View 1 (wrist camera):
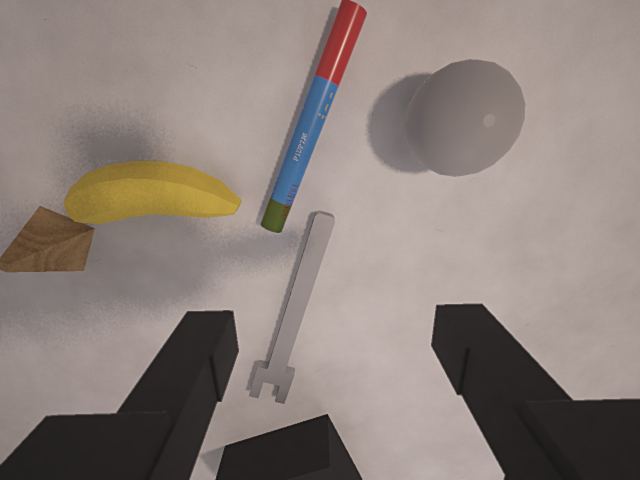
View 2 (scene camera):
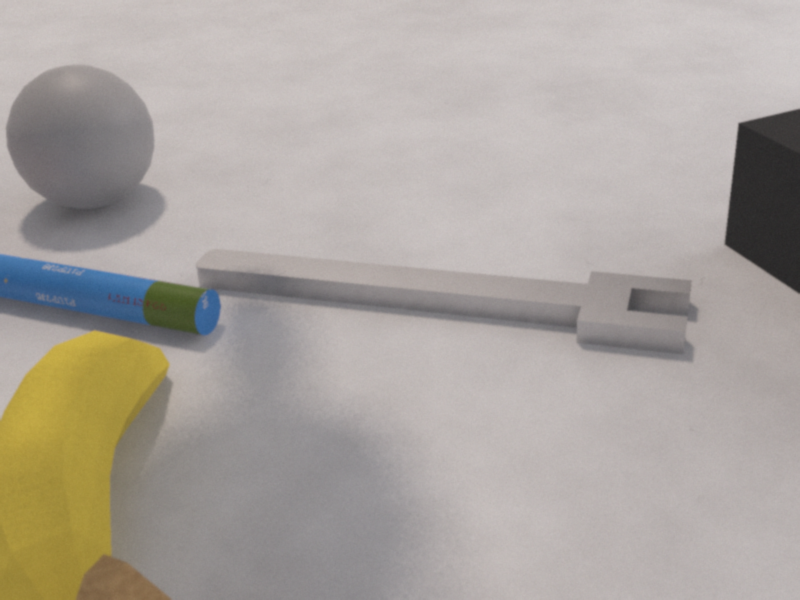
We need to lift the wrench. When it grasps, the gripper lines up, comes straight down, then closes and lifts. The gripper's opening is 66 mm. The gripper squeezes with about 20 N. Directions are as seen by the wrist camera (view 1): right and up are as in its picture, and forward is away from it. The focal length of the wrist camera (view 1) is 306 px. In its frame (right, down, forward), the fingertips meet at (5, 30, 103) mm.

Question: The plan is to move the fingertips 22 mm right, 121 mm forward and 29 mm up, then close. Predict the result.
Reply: A finger hits the wrench on the way in.

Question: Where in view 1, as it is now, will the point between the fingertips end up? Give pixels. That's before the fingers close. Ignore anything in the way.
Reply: (356, 241)

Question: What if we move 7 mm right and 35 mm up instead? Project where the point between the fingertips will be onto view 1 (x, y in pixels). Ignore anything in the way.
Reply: (356, 223)

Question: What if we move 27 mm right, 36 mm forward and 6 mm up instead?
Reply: (389, 292)

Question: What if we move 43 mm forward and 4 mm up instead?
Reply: (329, 293)

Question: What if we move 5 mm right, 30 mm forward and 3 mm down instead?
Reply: (343, 316)

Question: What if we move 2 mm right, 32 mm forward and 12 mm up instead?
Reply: (334, 280)

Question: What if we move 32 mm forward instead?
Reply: (331, 307)

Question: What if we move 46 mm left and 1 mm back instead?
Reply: (195, 329)
